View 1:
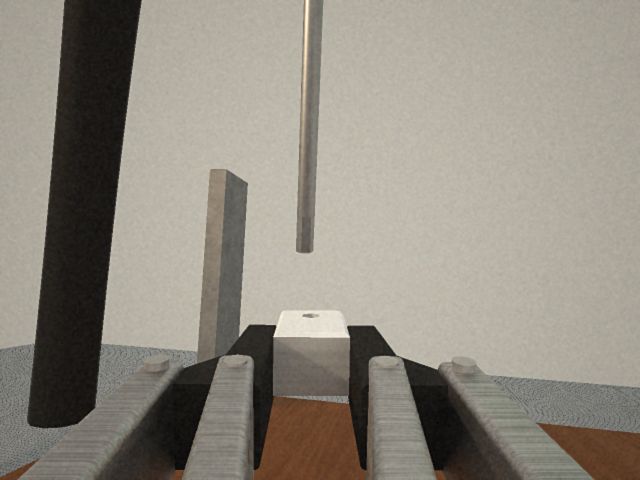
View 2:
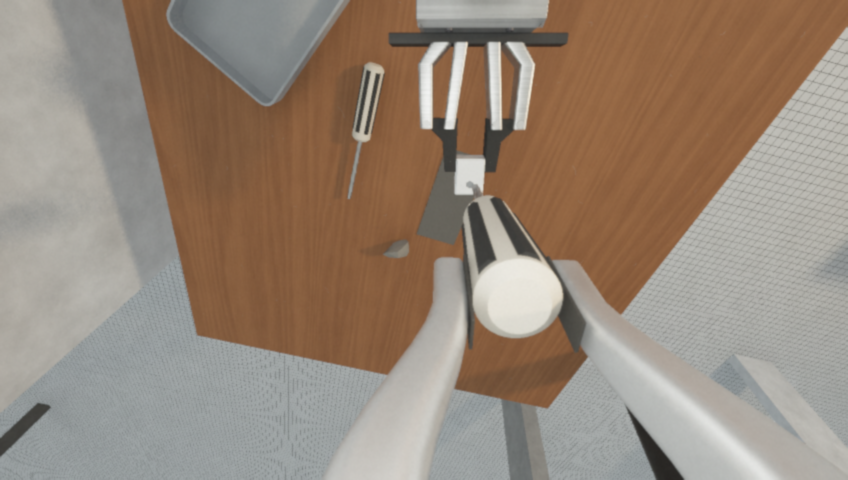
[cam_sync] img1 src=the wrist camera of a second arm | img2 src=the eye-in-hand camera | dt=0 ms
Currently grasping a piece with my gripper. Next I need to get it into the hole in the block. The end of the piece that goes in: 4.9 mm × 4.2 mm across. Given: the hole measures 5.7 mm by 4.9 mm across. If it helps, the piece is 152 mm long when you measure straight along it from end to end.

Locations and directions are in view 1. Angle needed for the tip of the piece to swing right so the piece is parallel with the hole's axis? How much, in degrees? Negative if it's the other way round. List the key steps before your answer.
Tip at [304, 252]
50 mm back along its center line: [311, 61]
If it were straight, that would be at [306, 67]
The difference has a component of 4.9 px right
At about 3.8 px/mm, that's 4.9 / 3.8 = 1.3 mm
Its back end leans asin(1.3 / 50) = 1° that way, so its tip points left
Answer: 1
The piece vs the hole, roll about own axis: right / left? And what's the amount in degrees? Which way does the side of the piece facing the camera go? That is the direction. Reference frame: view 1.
22° left
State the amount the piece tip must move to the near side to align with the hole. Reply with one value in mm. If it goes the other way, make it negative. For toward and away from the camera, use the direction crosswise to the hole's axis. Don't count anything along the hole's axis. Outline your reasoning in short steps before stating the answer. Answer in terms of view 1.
View 1: tip at [304, 252], hole at [311, 315]
View 2: tip at [475, 187], hole at [469, 184]
Let g be the gap along the axis, d the offset away from view 1's camera, and s the offset to the right in view 1
s ≈ -2.1 mm
In view 1 it looks 17.4 mm out along the axis: 0.97 g + 0.25 d = 17.4
In view 2 it looks 2.4 mm out along the axis: 0.27 g + 0.92 d - 0.27 s = 2.4
Solving: g = 18.9 mm, d = -3.5 mm
Answer: -3.5
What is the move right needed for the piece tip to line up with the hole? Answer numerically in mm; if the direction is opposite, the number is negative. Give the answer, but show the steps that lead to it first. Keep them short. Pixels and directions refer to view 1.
Tip at [304, 252], hole at [311, 315]
Gap along the axis ≈ 18.9 mm
Pushed straight in, it lands at [303, 318]
Its miss has a component of 7.3 px left
Scale that way ≈ 3.5 px/mm
Offset = 7.3 / 3.5 = 2.1 mm
Answer: 2.1
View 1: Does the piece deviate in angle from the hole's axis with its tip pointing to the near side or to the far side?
far side
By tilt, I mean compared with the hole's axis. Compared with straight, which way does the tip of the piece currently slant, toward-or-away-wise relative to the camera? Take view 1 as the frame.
Away from the camera
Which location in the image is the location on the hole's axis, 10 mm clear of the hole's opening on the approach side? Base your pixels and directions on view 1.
[311, 281]
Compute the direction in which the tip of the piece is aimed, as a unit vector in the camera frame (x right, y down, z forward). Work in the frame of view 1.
[-0.04, 0.98, 0.17]
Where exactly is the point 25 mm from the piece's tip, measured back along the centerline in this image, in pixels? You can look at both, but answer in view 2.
[478, 194]
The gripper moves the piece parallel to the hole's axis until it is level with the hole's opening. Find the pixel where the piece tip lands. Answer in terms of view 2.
[473, 179]
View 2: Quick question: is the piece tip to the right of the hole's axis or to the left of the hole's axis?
right
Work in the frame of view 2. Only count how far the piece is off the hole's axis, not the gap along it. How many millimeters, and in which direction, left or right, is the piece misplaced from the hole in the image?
3.1 mm, right
